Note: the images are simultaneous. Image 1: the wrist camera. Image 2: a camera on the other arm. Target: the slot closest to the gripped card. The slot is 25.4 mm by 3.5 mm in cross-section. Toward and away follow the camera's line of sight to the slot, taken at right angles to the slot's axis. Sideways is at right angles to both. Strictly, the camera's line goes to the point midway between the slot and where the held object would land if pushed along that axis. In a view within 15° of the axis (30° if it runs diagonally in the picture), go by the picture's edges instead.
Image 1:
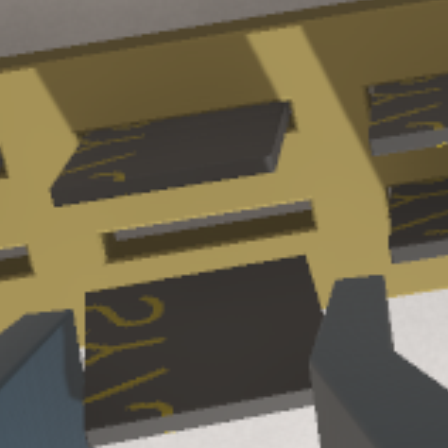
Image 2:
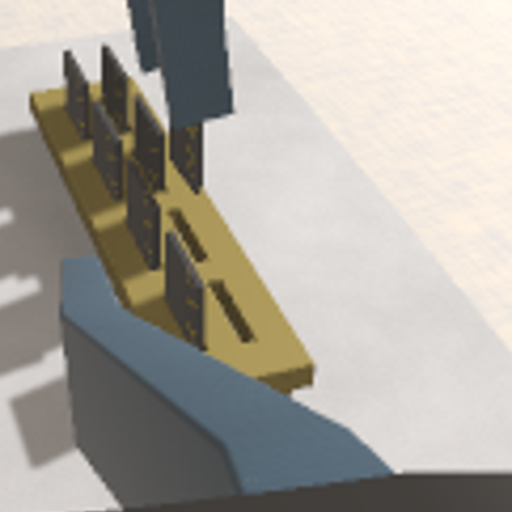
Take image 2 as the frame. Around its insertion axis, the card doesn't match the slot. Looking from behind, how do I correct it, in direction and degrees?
Counter-clockwise by 3°

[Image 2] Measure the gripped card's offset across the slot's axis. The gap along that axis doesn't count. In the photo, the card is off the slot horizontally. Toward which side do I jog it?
The right side

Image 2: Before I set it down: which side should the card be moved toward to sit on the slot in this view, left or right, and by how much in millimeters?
Right, 0.8 millimeters

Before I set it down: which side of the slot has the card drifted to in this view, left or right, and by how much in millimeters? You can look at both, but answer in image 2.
Left, 0.8 millimeters

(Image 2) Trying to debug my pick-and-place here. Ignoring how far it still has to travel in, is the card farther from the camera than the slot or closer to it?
Farther

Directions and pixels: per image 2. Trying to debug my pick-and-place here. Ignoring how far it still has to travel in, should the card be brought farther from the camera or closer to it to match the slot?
Closer

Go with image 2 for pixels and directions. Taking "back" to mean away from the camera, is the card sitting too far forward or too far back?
too far back

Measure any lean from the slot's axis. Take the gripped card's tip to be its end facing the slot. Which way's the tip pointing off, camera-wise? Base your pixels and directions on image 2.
Toward the camera.
